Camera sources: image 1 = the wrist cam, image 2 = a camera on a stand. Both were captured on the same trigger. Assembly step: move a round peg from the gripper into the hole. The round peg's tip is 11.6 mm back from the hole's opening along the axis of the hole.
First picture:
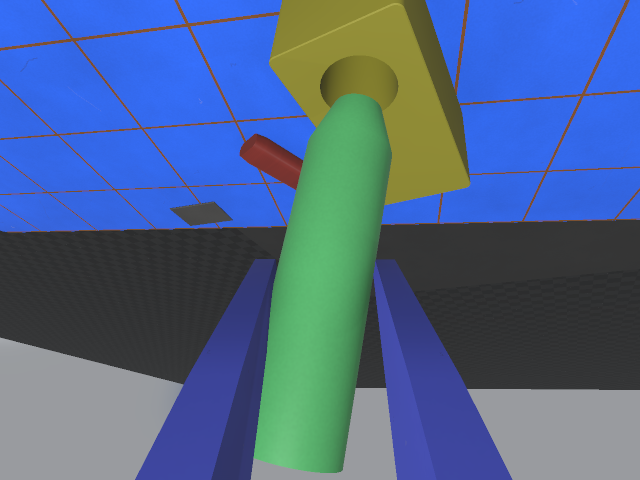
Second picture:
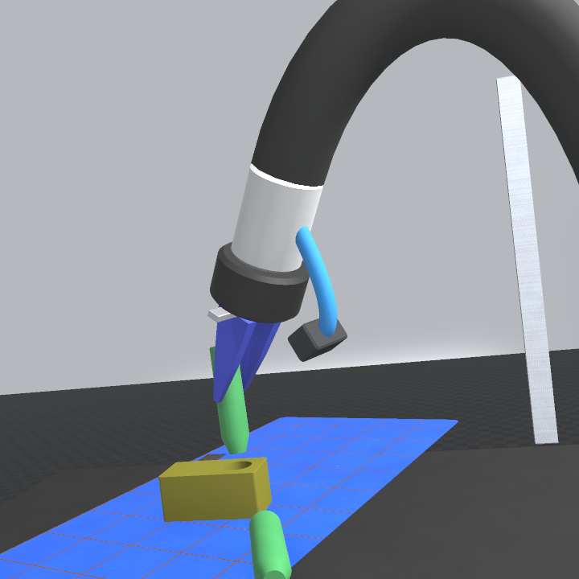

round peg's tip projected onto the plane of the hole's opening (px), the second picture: [239, 465]

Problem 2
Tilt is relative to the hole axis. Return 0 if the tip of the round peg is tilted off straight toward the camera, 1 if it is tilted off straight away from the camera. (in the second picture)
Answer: 0
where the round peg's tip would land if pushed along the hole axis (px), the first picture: [359, 83]

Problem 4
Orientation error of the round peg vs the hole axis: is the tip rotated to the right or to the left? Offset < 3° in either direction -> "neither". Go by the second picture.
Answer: neither

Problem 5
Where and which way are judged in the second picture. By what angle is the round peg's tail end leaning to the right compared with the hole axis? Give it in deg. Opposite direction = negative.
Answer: -1
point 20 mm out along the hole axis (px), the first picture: [356, 135]

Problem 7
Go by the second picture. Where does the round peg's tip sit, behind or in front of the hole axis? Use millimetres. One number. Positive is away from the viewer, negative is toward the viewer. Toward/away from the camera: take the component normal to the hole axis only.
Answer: -1.5
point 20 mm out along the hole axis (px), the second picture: [235, 443]
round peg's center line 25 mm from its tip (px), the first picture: [343, 182]
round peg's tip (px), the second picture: [237, 452]
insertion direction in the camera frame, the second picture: [0.12, 0.99, 0.04]
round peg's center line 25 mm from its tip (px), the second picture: [233, 424]
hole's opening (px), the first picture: [358, 88]
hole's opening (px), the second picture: [237, 465]
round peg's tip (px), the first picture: [357, 110]

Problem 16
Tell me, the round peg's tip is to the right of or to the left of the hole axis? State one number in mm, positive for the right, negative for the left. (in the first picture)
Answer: 0.0
